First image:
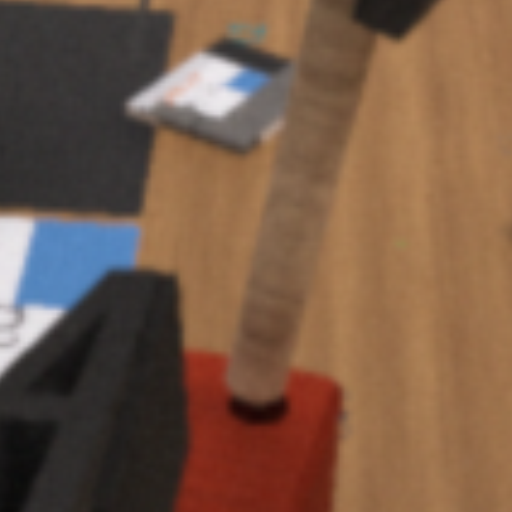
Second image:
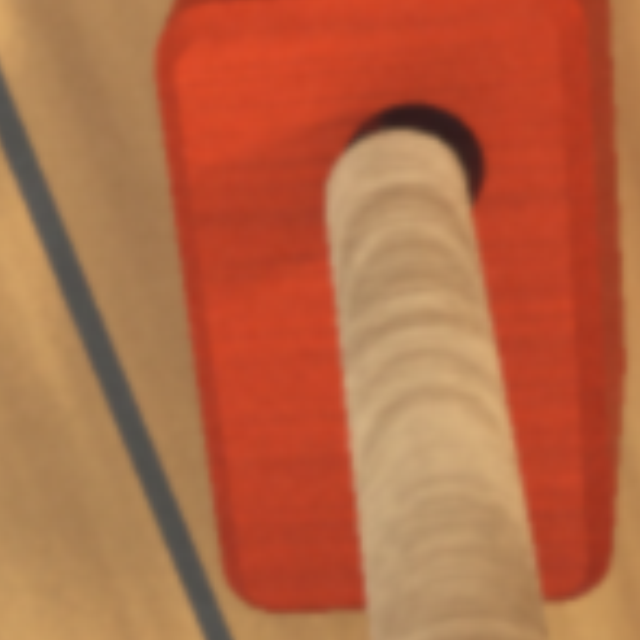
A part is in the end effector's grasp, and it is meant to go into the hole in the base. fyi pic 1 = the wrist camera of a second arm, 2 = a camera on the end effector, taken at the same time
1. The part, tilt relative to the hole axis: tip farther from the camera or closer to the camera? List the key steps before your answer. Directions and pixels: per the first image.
If it were straight, the part would be seen about 51° from end-on
It's seen about 47° from end-on
Its back end leans 51 - 47 = 4° closer to the camera, so its tip points farther from the camera
Answer: Farther
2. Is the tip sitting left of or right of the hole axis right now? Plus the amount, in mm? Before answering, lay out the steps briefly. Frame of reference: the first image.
Tip at (254, 384), hole at (258, 405)
Gap along the axis ≈ 2.7 mm
Pushed straight in, it lands at (253, 403)
Its miss has a component of 5.4 px left
Scale that way ≈ 8.64 px/mm
Offset = 5.4 / 8.64 = 0.6 mm
Answer: 0.6 mm left
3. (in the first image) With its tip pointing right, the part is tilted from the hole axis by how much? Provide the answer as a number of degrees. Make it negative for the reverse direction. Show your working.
Tip at (254, 384)
30 mm back along its center line: (305, 175)
If it were straight, that would be at (265, 158)
The difference has a component of 40.8 px right
At about 9.82 px/mm, that's 40.8 / 9.82 = 4.2 mm
Its back end leans asin(4.2 / 30) = 8° that way, so its tip points left
Answer: -8
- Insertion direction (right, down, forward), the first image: [-0.09, 0.75, 0.65]
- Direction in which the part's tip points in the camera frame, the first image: [-0.23, 0.69, 0.69]
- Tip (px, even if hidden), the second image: (394, 190)
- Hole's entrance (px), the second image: (413, 170)
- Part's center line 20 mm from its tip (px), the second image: (423, 387)
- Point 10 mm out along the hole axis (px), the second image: (395, 257)
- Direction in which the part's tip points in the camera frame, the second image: [0.06, -0.63, 0.77]
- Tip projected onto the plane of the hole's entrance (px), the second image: (399, 167)
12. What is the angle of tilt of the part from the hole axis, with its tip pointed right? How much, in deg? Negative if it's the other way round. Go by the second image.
-9
